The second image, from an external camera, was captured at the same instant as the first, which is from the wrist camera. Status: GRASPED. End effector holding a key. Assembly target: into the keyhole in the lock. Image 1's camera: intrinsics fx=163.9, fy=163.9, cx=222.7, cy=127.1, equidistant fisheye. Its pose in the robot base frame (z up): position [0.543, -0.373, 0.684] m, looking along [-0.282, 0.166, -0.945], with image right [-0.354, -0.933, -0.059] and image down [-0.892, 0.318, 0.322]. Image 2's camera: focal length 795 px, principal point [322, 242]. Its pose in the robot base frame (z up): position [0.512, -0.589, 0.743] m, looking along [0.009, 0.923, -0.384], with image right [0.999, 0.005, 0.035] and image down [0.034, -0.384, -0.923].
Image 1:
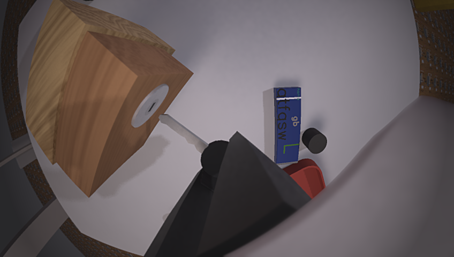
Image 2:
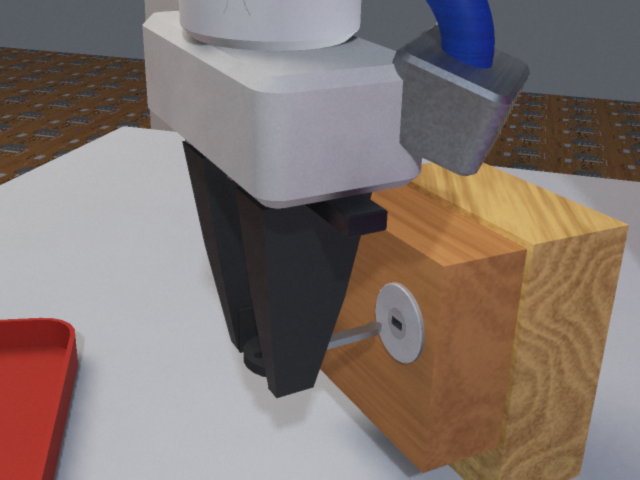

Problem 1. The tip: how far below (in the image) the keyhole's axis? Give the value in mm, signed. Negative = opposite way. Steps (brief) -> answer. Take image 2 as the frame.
Tip at [380, 326], keyhole at [396, 323]
Gap along the axis ≈ 7.1 mm
Pushed straight in, it lands at [396, 322]
Its miss has a component of 1.3 px up in the image
Scale that way ≈ 2.67 px/mm
Offset = 1.3 / 2.67 = 0.5 mm
Answer: -0.5

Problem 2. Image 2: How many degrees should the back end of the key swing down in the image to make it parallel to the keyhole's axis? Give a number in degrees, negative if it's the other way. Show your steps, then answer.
Tip at [380, 326]
50 mm back along its center line: [260, 359]
If it were straight, that would be at [257, 355]
The difference has a component of 4.3 px down in the image
At about 2.93 px/mm, that's 4.3 / 2.93 = 1.5 mm
Its back end leans asin(1.5 / 50) = 2° that way, so its tip points up in the image
Answer: -2

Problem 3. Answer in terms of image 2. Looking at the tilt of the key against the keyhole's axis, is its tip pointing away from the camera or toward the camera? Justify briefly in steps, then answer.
If it were straight, the key would be seen about 60° from end-on
It's seen about 58° from end-on
Its back end leans 60 - 58 = 2° toward the camera, so its tip points away from the camera
Answer: Away

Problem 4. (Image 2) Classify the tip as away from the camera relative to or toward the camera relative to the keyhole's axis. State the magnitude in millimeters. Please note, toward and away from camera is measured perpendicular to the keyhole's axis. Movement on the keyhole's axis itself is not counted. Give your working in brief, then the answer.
Image 2: tip at [380, 326], keyhole at [396, 323]
Image 1: tip at [160, 115], keyhole at [151, 107]
Let g be the gap along the axis, d the offset away from image 2's camera, and s the offset downward in image 2
s ≈ -0.5 mm
In image 2 it looks 6.3 mm out along the axis: 0.86 g + 0.51 d = 6.3
In image 1 it looks 0.6 mm across the axis (down is positive): 0.5 d - 0.87 s = 0.6
Solving: g = 7.1 mm, d = 0.3 mm
Answer: Away, 0.3 mm

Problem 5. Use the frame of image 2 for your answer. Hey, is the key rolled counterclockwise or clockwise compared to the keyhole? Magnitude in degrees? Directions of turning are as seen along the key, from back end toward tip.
Can't tell exactly from this view: probably between 12° clockwise and 16° counterclockwise. A closer look or another angle would help.
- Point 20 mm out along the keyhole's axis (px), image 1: [177, 129]
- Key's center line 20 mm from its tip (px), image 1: [187, 136]
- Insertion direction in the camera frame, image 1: [-0.76, -0.63, -0.17]
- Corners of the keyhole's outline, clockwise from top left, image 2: [392, 315], [402, 323], [401, 331], [391, 323]
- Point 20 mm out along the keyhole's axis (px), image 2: [351, 334]
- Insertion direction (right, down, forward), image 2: [0.88, -0.16, 0.45]
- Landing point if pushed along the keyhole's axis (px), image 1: [151, 107]

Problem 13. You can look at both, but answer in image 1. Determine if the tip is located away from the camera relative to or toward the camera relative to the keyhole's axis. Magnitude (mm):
Away, 0.1 mm
